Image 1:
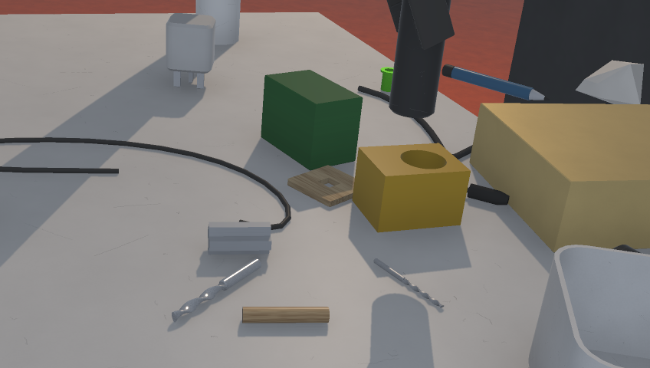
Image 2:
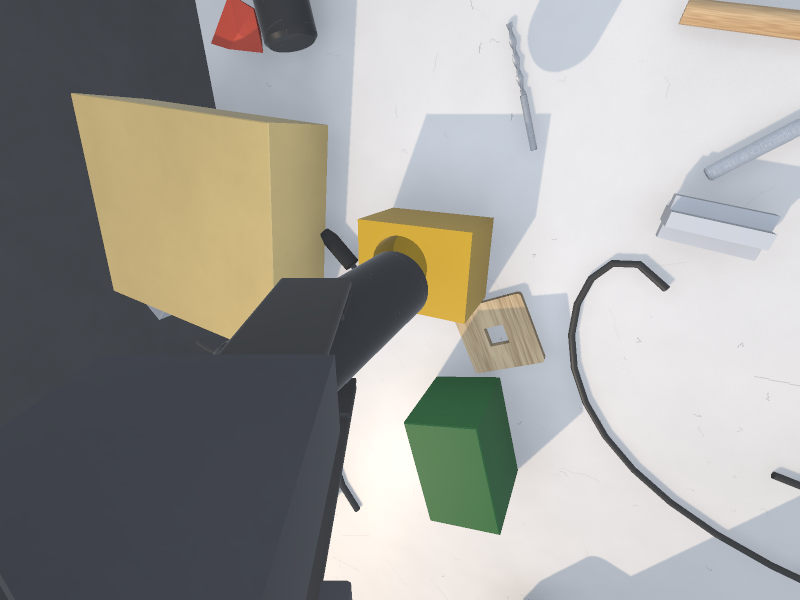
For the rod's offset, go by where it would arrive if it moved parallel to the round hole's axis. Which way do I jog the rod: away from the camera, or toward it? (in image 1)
away
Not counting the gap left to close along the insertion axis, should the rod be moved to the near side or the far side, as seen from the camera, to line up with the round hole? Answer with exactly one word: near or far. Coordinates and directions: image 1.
far
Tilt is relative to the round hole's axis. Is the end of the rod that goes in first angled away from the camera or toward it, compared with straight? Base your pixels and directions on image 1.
toward
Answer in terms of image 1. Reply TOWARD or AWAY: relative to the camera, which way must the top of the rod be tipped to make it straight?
TOWARD
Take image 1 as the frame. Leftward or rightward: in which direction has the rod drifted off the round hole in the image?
Leftward
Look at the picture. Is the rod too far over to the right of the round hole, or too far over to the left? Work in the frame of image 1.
left
